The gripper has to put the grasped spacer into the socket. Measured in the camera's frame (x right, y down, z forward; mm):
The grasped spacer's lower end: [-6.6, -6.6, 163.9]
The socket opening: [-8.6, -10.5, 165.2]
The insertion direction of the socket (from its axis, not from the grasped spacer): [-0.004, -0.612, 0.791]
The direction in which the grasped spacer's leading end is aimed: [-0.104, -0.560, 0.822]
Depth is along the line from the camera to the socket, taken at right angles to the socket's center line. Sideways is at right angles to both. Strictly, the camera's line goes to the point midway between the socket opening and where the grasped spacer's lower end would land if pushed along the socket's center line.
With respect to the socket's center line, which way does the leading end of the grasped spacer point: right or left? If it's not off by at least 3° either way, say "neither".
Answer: left

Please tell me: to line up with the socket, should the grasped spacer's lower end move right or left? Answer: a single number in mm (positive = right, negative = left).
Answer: -2.2

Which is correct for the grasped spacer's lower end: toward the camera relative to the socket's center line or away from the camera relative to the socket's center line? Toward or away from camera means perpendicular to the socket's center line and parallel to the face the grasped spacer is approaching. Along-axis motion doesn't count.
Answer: away

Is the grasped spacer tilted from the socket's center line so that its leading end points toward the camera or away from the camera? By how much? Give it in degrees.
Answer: away, 4°
